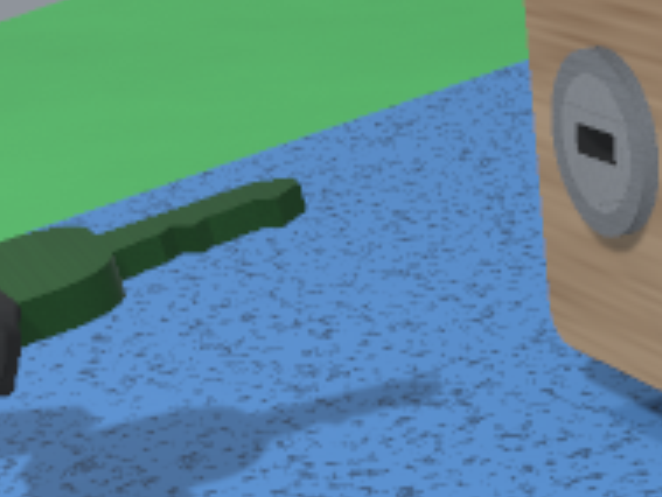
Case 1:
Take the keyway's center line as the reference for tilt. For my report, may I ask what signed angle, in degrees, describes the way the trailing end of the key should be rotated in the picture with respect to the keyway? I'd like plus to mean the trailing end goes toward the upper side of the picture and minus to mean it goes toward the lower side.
+8°
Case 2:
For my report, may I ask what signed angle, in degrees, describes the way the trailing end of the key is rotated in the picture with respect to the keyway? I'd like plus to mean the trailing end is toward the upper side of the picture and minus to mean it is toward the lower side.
-8°
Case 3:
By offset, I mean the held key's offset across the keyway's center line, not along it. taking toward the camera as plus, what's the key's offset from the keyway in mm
-5.4 mm
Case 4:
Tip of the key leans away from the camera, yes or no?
No
